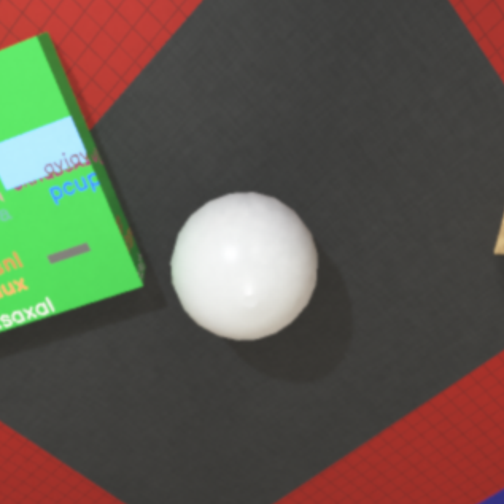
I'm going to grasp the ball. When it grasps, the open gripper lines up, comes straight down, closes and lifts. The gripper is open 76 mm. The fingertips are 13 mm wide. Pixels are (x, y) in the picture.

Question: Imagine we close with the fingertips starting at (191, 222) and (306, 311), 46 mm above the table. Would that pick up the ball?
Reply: Yes.
